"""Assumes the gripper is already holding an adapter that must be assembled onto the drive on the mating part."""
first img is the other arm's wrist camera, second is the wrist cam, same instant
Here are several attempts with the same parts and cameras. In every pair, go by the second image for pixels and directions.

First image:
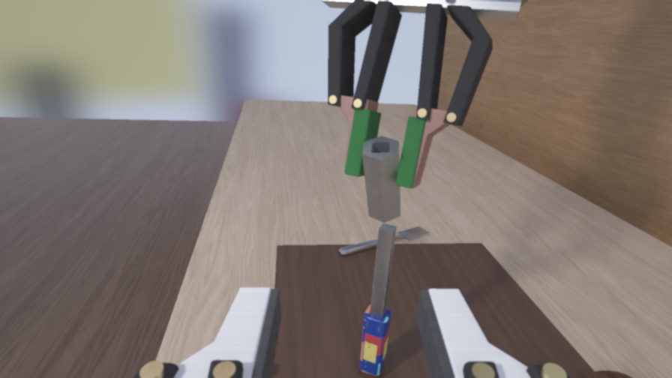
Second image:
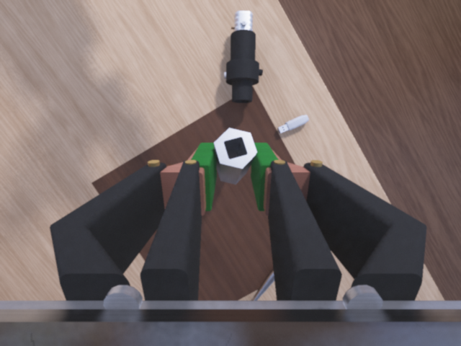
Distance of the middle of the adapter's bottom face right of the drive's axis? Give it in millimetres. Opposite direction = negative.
2

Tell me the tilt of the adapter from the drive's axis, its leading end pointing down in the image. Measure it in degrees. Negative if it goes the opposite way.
22

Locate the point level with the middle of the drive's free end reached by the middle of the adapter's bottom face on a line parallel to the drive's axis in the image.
(230, 167)

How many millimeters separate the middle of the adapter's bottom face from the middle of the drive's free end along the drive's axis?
14 mm

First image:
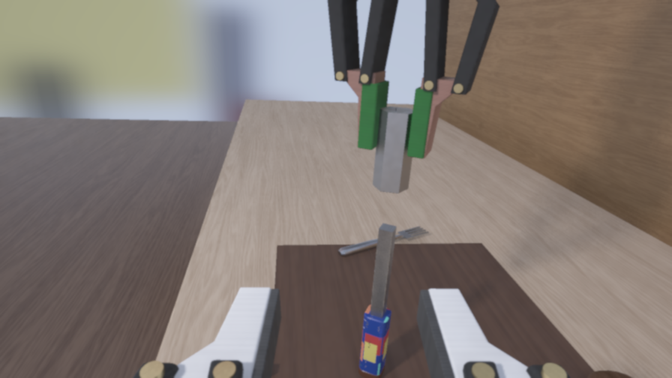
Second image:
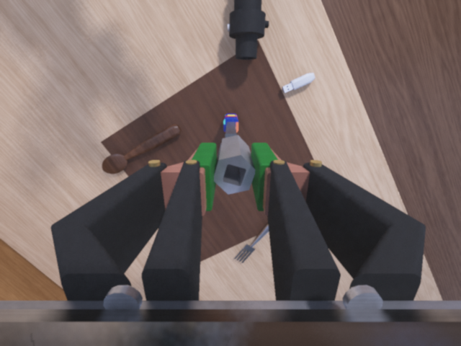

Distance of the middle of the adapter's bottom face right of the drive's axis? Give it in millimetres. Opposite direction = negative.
2

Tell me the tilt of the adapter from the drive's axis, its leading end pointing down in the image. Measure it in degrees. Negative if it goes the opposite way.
0

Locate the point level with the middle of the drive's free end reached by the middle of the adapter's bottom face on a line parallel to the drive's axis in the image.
(232, 140)

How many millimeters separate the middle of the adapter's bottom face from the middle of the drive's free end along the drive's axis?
28 mm

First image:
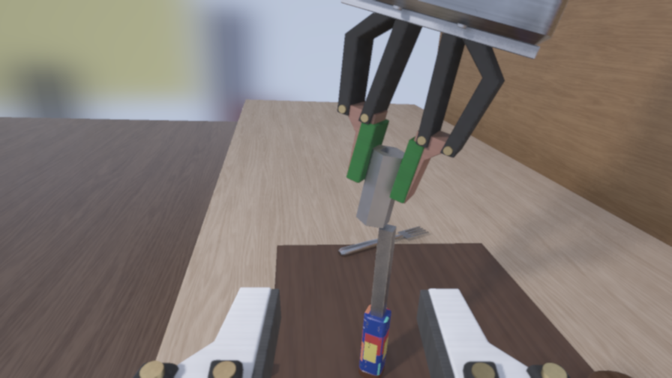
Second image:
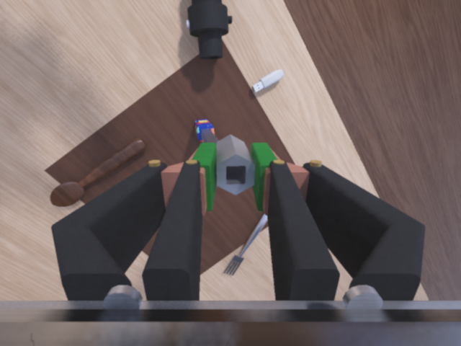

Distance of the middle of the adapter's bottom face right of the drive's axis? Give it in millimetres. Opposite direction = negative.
11

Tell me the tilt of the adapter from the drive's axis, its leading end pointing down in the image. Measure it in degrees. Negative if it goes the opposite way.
-1

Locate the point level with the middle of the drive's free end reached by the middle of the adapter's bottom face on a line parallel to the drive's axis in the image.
(229, 148)

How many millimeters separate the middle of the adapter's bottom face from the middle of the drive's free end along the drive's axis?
3 mm

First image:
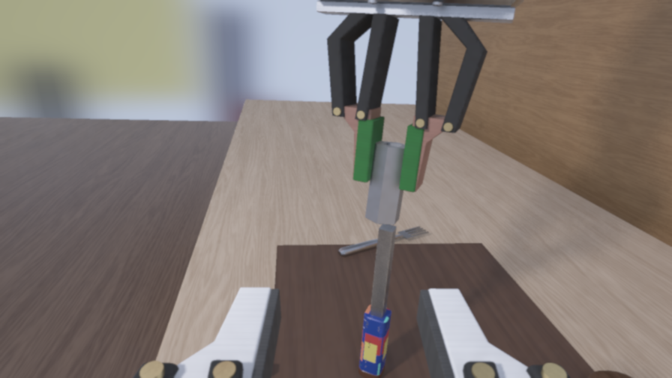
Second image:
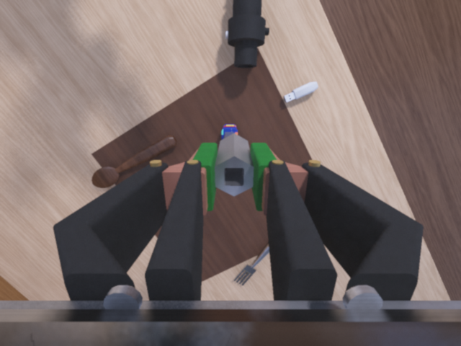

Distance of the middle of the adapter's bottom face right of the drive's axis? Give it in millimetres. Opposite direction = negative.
4

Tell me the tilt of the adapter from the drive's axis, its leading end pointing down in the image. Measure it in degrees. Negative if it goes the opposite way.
-6

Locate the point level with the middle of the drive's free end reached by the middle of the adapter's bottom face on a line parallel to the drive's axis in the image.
(233, 146)

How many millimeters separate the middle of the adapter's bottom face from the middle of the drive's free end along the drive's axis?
7 mm
